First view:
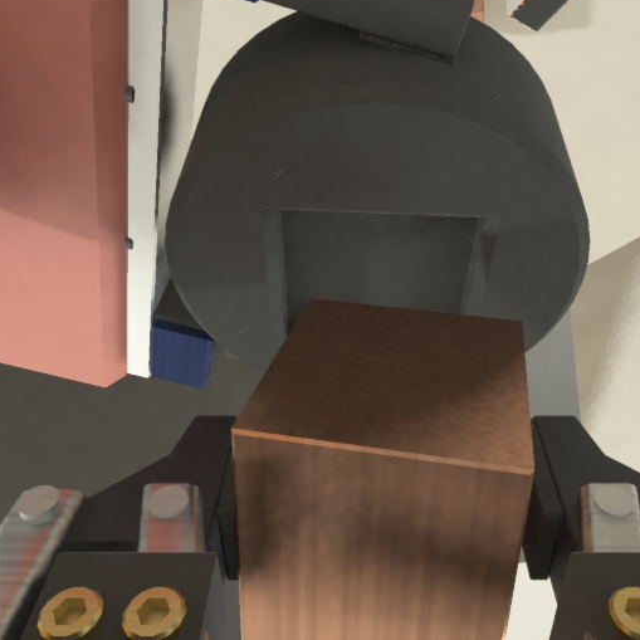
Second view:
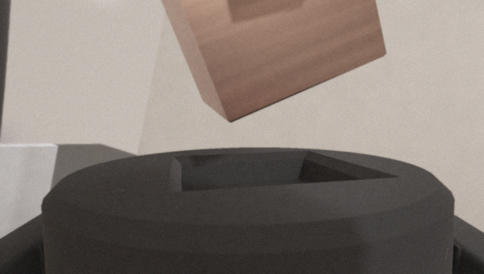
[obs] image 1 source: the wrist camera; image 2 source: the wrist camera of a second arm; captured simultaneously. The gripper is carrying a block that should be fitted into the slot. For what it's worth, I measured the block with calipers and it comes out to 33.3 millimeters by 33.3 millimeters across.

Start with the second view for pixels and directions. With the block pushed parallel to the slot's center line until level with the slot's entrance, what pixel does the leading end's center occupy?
(278, 159)
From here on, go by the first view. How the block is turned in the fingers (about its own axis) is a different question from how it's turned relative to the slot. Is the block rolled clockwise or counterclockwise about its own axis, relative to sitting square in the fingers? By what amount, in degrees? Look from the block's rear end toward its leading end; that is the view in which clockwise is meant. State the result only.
2° clockwise
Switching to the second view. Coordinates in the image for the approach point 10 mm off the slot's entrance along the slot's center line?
(261, 118)
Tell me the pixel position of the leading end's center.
(278, 83)
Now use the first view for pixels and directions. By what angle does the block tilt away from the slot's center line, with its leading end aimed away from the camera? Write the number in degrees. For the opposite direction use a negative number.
+23
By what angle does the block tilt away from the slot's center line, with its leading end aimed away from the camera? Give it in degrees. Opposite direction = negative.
+23
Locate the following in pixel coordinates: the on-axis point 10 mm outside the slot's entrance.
(375, 338)
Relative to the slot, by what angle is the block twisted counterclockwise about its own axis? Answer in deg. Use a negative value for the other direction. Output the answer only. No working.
+2
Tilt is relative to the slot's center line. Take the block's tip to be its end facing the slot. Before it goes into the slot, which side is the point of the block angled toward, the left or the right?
It's angled toward the right.
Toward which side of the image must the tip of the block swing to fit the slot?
Left
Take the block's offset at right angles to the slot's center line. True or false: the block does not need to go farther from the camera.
True
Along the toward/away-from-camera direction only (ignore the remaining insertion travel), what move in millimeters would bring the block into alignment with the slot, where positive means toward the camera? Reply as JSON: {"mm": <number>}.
{"mm": 6.2}
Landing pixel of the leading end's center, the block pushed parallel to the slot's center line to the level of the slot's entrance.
(405, 318)
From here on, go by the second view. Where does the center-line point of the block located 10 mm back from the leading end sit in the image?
(264, 41)
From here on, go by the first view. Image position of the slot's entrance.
(375, 295)
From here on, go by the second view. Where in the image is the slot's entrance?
(261, 164)
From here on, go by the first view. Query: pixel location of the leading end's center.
(407, 398)
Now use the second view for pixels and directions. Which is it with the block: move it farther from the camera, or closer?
Move it closer to the camera, 7.2 mm.
